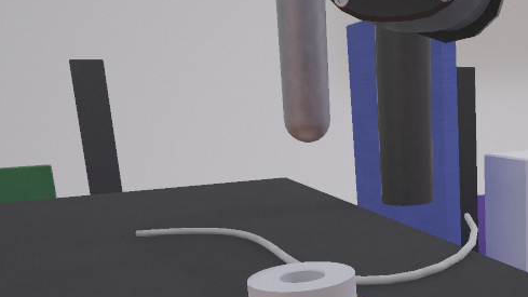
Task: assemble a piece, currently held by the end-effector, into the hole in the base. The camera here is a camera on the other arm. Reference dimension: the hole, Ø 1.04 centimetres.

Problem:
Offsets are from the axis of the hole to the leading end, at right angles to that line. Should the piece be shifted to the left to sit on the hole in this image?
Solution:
Yes
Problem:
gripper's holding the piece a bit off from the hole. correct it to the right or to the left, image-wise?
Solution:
to the left
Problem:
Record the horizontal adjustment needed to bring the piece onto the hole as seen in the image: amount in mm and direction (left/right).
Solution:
4 mm left
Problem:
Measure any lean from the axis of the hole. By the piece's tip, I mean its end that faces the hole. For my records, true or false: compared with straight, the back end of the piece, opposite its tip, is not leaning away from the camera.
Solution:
True
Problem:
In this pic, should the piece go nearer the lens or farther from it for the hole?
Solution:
Nearer
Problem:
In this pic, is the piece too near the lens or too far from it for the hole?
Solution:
Too far
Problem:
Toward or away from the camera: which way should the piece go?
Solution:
Toward the camera
